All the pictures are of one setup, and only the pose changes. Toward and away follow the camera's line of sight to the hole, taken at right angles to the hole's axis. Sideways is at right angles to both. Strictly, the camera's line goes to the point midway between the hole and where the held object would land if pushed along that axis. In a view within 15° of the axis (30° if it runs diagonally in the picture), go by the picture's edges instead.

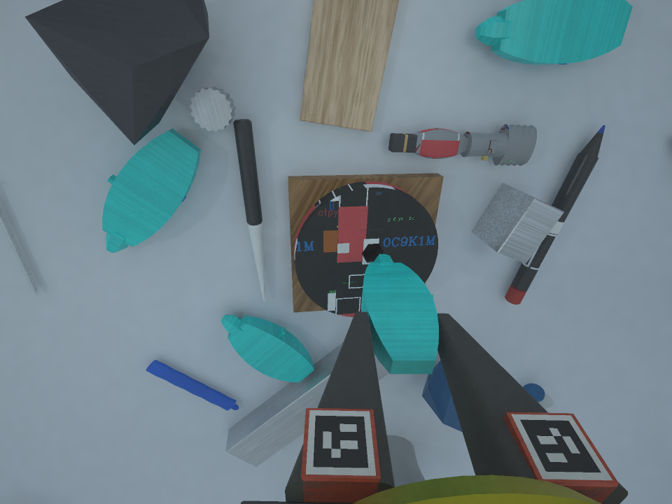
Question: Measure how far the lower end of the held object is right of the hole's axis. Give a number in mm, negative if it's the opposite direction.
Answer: +2.6
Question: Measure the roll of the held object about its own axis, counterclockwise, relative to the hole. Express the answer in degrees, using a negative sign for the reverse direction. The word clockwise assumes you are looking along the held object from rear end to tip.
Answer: 0
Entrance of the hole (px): (373, 253)
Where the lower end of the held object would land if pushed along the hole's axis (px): (378, 252)
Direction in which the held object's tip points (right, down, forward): [-0.02, -0.53, 0.85]

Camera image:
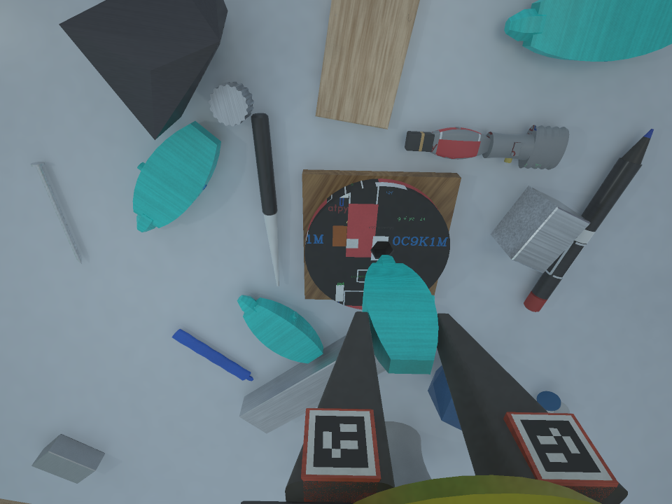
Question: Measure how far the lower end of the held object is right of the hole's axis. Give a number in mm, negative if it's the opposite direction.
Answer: 0.0
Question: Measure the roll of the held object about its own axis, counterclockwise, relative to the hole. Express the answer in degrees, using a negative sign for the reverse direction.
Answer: 0
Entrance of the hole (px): (382, 250)
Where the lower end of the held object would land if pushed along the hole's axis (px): (382, 250)
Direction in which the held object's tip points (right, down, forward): [0.01, -0.52, 0.85]

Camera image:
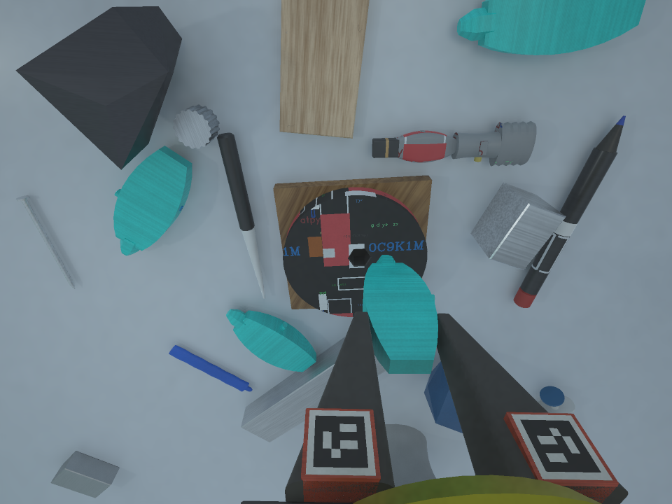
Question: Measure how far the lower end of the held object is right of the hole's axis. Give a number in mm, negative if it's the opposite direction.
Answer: +12.6
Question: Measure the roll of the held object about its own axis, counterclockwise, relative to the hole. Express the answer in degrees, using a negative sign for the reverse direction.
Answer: -3
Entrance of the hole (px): (359, 257)
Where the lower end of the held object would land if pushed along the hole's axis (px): (382, 252)
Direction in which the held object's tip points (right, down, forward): [0.01, -0.52, 0.85]

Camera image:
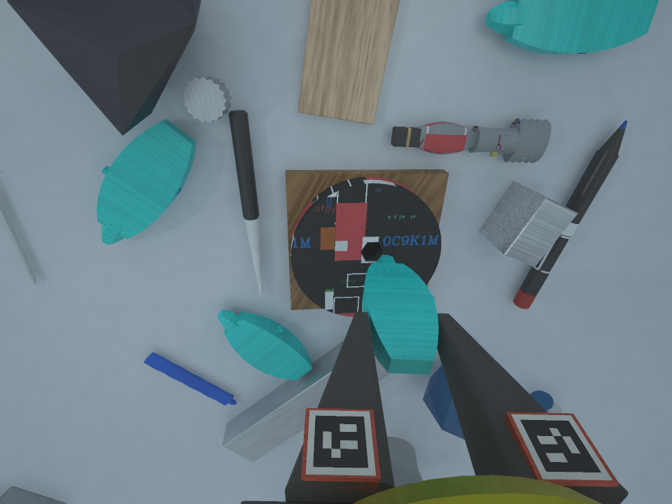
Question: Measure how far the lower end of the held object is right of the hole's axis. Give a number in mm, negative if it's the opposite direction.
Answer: +4.0
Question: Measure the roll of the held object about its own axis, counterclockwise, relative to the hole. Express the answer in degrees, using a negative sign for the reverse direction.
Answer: -2
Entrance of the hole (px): (372, 251)
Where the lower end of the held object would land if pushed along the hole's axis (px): (383, 257)
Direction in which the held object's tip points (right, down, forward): [0.01, -0.52, 0.85]

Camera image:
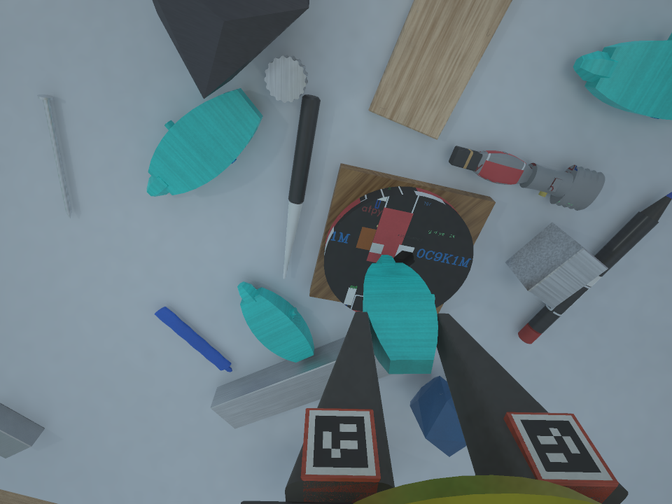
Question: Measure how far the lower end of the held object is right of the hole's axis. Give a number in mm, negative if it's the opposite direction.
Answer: -9.6
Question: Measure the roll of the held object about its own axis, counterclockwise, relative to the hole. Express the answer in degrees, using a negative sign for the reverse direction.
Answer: +14
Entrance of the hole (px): (404, 260)
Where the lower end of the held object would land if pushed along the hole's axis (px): (383, 256)
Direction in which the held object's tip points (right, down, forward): [0.01, -0.52, 0.85]

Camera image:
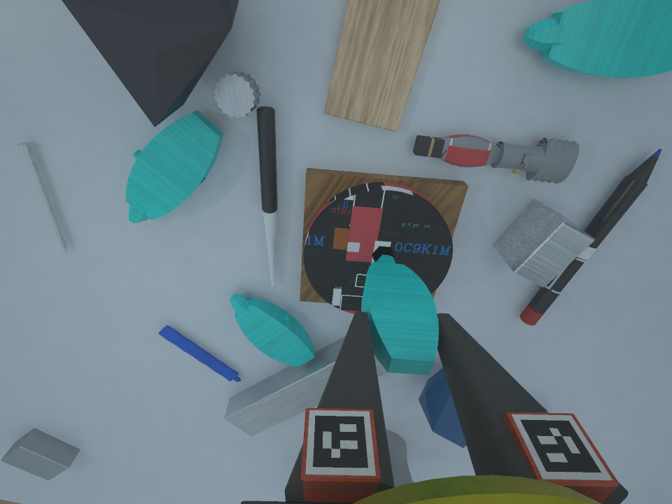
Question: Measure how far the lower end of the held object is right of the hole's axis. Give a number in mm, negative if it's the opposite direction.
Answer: 0.0
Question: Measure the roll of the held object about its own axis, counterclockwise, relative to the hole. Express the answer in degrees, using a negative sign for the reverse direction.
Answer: 0
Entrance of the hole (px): (383, 255)
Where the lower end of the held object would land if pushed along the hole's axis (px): (383, 255)
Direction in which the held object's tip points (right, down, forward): [0.01, -0.52, 0.85]

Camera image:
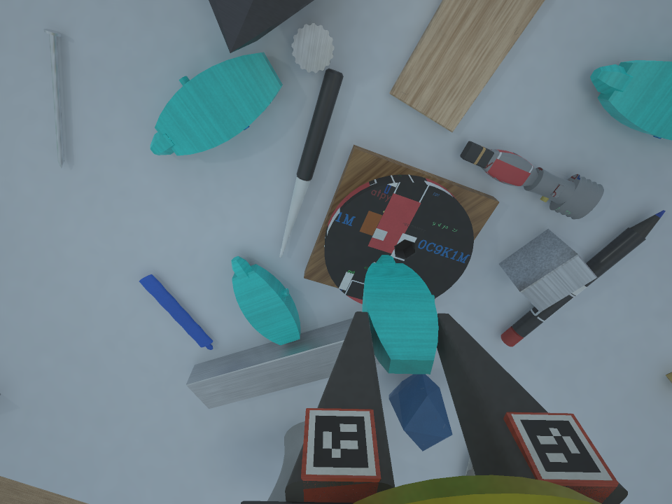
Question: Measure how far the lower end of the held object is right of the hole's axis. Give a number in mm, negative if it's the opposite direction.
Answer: -11.5
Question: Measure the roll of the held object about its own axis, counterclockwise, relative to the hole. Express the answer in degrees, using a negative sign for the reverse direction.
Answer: +19
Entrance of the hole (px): (405, 249)
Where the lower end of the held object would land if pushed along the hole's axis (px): (383, 253)
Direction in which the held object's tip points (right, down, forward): [0.01, -0.52, 0.85]

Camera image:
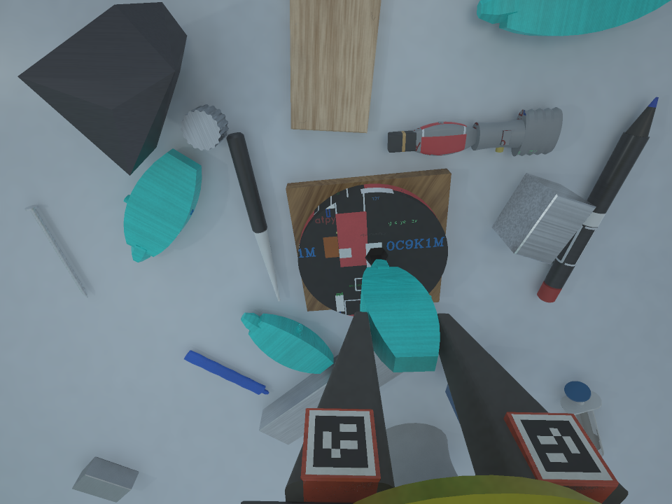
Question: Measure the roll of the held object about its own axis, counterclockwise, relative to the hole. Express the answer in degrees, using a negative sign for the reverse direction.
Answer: -7
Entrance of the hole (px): (377, 256)
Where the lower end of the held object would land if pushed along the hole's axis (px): (377, 261)
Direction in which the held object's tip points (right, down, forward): [-0.06, -0.47, 0.88]
